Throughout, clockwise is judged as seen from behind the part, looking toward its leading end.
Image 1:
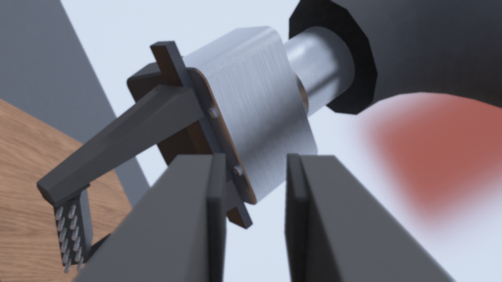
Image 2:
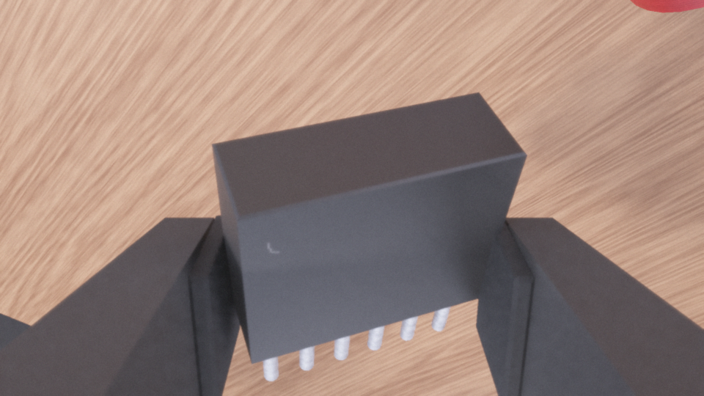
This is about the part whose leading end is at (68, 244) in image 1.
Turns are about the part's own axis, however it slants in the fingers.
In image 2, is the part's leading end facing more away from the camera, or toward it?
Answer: away

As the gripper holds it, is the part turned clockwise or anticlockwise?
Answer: anticlockwise
